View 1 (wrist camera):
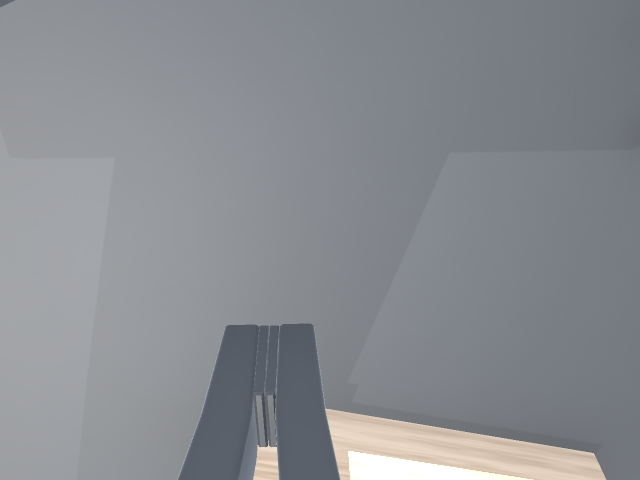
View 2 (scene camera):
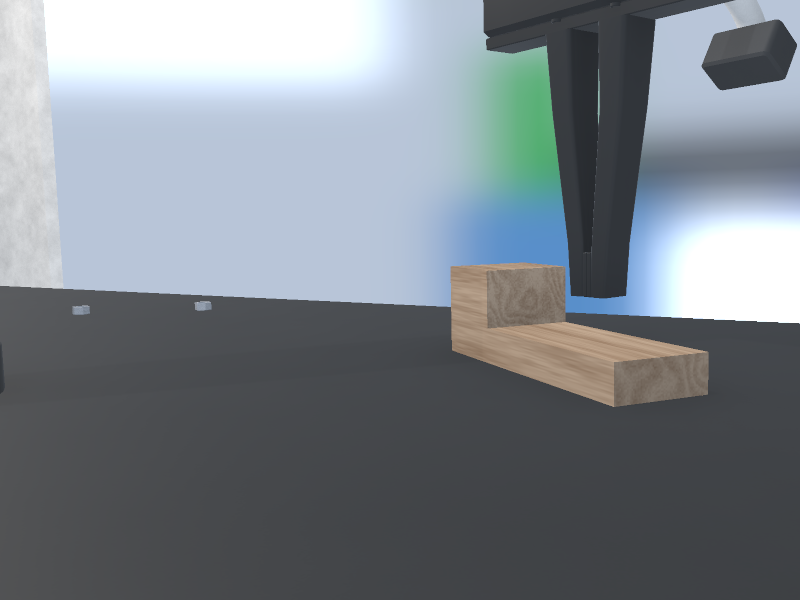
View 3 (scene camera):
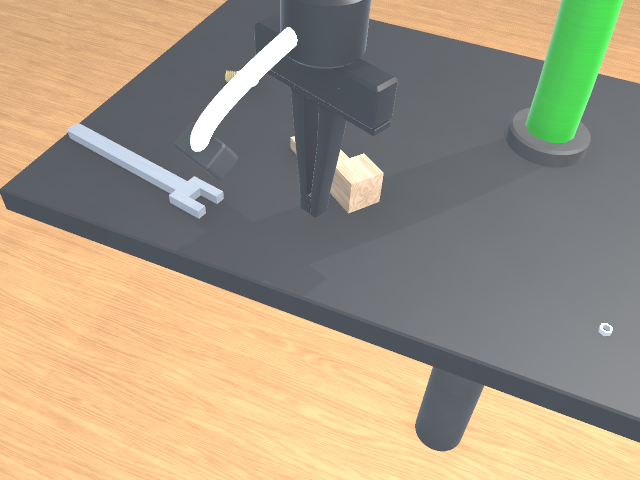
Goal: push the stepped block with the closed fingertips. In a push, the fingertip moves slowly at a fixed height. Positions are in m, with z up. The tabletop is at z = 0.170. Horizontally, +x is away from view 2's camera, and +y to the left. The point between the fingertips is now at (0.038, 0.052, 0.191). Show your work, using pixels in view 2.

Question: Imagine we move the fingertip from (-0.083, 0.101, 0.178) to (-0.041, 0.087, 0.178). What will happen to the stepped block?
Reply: Center of mass: (541, 330)
Path: (539, 374) to (557, 351)
Looking along the push, its line passes 0.009 m right of the center of mass.
Pushing on the right turns it counterclockwise.
Answer: It slides, and turns counterclockwise by about 20° (seen from above).
